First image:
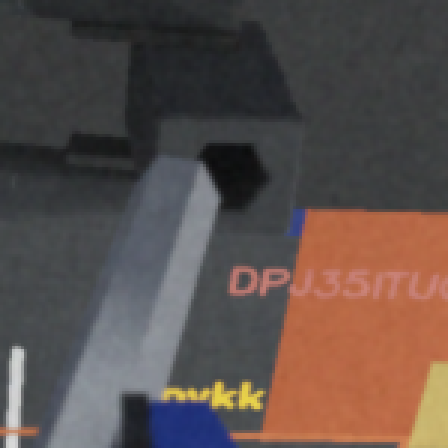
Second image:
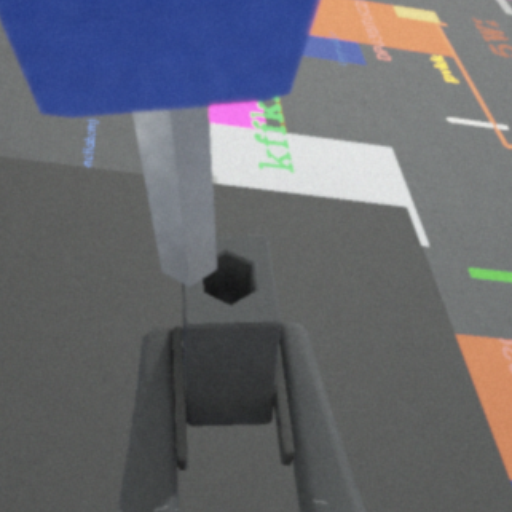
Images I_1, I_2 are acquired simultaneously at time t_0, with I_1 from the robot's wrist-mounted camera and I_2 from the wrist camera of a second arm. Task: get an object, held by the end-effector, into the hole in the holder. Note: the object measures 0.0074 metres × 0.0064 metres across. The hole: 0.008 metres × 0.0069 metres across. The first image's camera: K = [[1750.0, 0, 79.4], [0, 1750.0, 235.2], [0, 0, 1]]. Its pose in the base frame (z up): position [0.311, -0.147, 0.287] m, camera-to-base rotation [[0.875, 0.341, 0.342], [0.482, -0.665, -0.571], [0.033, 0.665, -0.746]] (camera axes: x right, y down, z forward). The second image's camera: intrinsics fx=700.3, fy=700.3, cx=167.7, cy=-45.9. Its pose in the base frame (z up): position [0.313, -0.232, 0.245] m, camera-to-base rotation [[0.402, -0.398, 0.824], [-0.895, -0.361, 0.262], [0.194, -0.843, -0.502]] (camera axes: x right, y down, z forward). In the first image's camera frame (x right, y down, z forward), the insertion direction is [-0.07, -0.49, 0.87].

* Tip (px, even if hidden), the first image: (177,191)
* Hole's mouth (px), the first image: (225,178)
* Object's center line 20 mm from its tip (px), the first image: (141,298)
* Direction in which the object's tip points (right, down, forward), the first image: [0.19, -0.43, 0.89]
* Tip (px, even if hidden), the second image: (188,255)
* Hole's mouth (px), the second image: (228,277)
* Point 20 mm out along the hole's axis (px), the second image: (230,171)
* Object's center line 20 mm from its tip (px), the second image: (179,172)
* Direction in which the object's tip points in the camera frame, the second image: [0.07, 0.71, 0.70]
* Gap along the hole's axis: 13.3 mm
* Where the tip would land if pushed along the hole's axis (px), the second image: (189,324)
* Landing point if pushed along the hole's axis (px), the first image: (160,123)
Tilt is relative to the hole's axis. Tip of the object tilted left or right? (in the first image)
Right
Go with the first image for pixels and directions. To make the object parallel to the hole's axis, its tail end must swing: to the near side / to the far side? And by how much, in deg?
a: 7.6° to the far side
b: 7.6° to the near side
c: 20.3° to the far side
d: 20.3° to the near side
a
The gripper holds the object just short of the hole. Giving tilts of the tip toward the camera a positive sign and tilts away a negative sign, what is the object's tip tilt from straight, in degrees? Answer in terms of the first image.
-7.6°
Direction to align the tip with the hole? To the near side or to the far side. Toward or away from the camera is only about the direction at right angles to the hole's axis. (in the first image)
Far side
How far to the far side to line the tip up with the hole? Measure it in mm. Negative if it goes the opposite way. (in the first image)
7.3
